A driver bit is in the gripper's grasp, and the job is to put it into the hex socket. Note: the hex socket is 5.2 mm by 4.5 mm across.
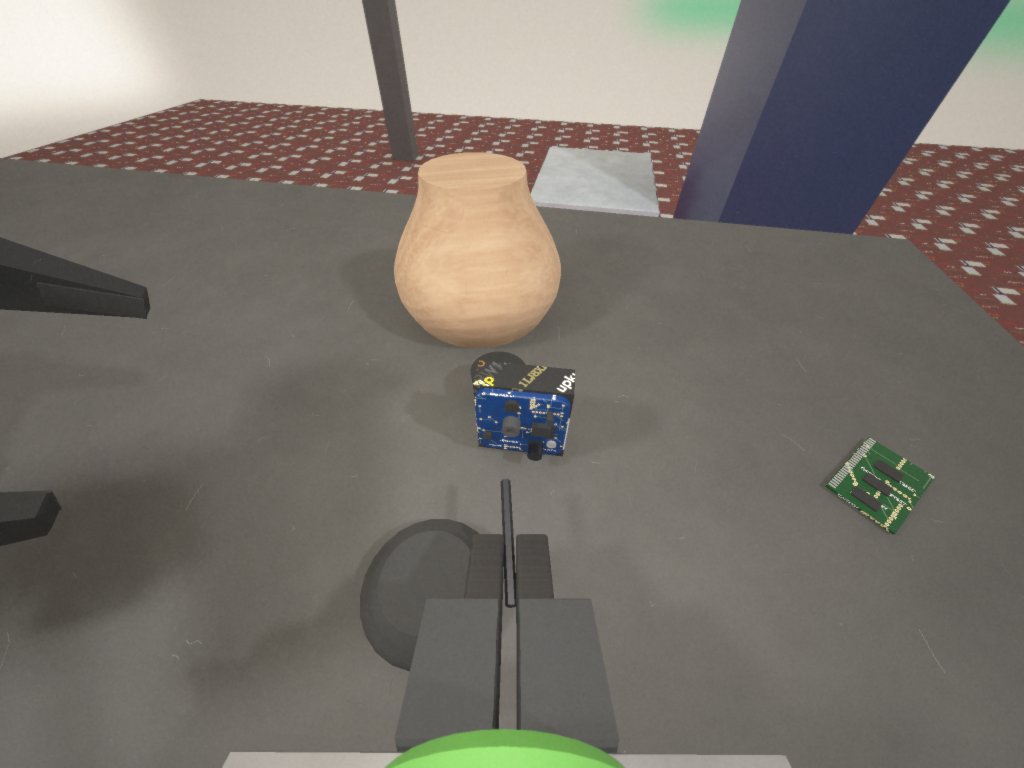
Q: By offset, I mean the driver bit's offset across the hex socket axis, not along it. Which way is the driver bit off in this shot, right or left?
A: It's off to the right.
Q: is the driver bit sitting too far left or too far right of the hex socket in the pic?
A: too far right
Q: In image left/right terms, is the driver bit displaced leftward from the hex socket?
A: No
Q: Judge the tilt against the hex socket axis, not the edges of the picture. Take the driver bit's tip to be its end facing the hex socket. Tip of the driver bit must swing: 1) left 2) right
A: 2
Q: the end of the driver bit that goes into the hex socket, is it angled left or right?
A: left
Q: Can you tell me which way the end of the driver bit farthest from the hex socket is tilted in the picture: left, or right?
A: Right
